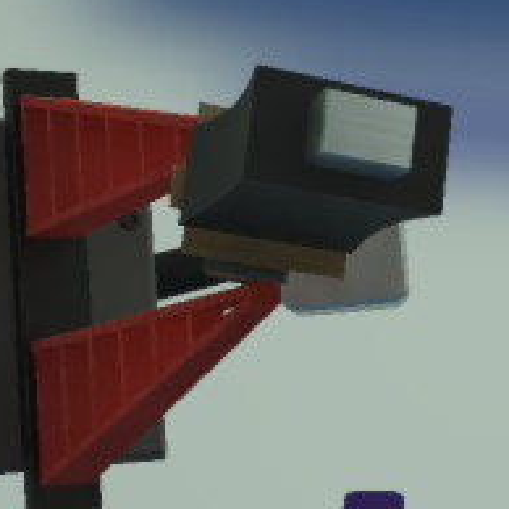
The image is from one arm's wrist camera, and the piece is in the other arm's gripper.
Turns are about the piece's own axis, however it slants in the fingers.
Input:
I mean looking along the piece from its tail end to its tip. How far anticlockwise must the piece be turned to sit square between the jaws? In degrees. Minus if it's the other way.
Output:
-11
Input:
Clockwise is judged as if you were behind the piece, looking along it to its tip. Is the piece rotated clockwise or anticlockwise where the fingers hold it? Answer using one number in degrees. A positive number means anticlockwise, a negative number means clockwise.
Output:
11
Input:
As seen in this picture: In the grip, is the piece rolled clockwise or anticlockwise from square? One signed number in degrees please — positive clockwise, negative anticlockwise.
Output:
11
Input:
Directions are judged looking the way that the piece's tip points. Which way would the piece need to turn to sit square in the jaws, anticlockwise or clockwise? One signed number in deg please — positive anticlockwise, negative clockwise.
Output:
-11
